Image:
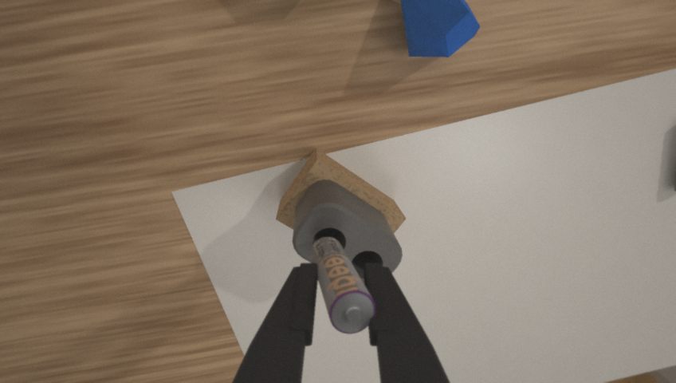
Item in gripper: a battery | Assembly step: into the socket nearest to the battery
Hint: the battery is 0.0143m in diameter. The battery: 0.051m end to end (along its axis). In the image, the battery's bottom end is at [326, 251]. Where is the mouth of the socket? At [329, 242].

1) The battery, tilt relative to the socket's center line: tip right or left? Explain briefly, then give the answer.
Tip at [326, 251]
50 mm back along its center line: [353, 313]
If it were straight, that would be at [334, 337]
The difference has a component of 20.9 px right
At about 3.32 px/mm, that's 20.9 / 3.32 = 6.3 mm
Its tail end leans asin(6.3 / 50) = 7° that way, so its tip points left
=> Left
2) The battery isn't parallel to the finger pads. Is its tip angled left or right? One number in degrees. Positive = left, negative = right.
+12
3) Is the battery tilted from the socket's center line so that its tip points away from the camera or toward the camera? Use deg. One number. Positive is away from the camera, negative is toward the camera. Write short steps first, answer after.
If it were straight, the battery would be seen about 31° from end-on
It's seen about 23° from end-on
Its tail end leans 31 - 23 = 8° toward the camera, so its tip points away from the camera
=> +8
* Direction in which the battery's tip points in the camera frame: [-0.19, -0.19, 0.96]
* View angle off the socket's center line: 29 deg
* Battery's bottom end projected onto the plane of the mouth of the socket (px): [325, 243]
